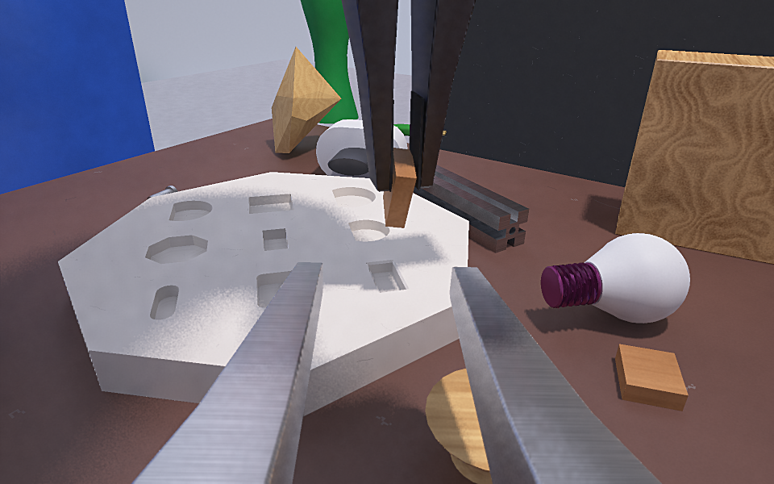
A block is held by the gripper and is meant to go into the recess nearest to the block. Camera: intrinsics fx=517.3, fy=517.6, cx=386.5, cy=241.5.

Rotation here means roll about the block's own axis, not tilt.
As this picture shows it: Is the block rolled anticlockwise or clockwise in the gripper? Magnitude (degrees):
Clockwise, 10°
